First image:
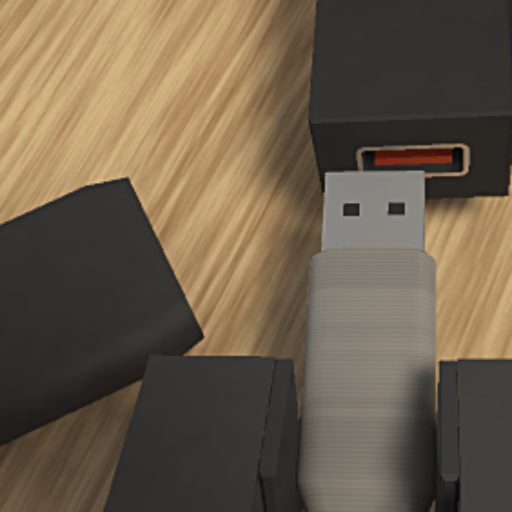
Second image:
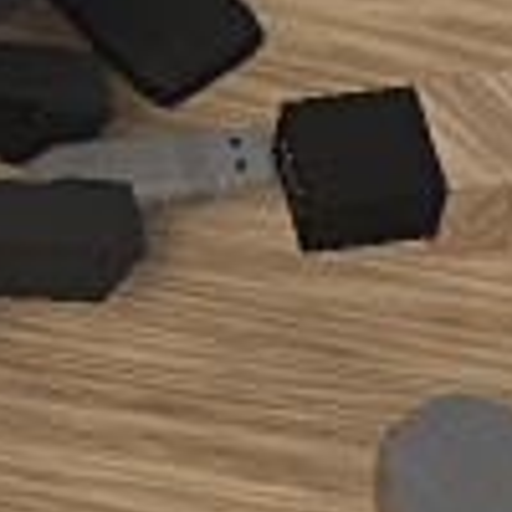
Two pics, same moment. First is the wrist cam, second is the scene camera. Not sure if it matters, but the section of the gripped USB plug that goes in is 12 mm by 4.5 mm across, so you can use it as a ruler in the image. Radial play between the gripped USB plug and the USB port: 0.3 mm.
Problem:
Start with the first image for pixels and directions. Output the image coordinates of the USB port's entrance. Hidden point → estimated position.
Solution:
(412, 161)

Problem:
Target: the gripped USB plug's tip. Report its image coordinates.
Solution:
(375, 181)

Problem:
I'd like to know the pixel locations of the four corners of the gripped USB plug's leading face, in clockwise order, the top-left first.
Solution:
(325, 170), (425, 169), (424, 191), (328, 192)

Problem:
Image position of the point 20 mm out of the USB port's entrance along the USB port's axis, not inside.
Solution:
(410, 301)

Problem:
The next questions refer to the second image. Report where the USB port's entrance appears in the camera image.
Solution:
(290, 177)

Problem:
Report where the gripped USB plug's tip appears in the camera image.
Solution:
(265, 156)

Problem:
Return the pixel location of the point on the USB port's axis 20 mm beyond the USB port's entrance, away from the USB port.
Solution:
(189, 190)

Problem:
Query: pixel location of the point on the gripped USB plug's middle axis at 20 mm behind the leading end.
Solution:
(164, 169)

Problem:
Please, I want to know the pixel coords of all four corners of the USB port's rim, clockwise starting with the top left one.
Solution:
(284, 143), (300, 198), (297, 212), (281, 158)

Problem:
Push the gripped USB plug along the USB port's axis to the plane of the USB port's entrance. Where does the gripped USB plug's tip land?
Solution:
(286, 154)

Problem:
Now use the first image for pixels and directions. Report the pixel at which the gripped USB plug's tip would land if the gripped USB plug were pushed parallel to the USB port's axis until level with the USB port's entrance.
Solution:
(376, 154)

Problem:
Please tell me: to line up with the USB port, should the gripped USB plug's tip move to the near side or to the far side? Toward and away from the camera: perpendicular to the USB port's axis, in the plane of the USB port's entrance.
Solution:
Far side

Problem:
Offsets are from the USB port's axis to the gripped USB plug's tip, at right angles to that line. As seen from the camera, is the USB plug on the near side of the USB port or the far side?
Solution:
near

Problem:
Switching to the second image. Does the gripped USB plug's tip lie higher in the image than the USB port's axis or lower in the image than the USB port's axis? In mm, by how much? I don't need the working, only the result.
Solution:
4.6 mm higher

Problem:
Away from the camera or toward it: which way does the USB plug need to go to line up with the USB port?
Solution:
toward

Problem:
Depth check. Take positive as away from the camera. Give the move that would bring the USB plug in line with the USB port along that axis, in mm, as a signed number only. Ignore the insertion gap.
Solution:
-1.0
